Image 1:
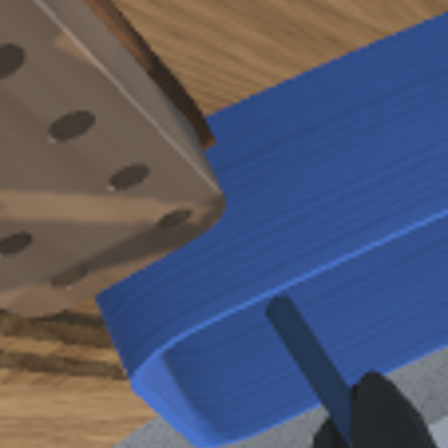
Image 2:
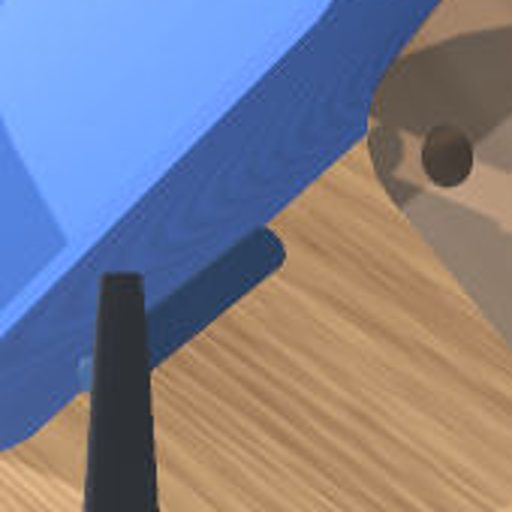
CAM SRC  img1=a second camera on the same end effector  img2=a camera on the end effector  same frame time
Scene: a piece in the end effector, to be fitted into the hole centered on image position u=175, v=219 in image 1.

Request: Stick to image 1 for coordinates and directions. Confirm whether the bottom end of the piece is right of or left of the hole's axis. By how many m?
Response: 0.0097 m right
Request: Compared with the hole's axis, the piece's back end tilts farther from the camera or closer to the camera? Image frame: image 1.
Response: Closer
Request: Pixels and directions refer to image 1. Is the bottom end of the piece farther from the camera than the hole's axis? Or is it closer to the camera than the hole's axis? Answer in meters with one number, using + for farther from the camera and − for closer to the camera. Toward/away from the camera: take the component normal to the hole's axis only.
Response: -0.0015
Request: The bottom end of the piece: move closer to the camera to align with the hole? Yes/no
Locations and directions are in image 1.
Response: No
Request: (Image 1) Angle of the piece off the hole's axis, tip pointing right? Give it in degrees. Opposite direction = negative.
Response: -6
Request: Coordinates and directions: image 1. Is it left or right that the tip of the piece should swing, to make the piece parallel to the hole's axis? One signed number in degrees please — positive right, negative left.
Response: 6
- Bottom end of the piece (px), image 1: (276, 304)
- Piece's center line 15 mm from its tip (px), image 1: (318, 368)
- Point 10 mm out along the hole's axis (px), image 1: (196, 266)
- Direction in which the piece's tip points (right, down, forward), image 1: [-0.48, -0.75, 0.45]
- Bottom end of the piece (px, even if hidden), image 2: (268, 245)
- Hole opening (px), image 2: (445, 156)
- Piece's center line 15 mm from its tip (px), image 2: (188, 309)
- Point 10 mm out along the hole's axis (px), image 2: (392, 168)
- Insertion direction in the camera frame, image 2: [0.69, -0.20, 0.69]
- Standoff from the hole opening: 0.0229 m
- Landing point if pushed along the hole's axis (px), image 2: (395, 214)
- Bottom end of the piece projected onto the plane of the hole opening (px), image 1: (224, 192)
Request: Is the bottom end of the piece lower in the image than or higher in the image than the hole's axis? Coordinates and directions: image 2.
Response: Lower
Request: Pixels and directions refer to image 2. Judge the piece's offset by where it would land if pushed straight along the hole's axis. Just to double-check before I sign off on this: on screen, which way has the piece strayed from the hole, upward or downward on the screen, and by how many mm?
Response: Downward, 5.1 mm
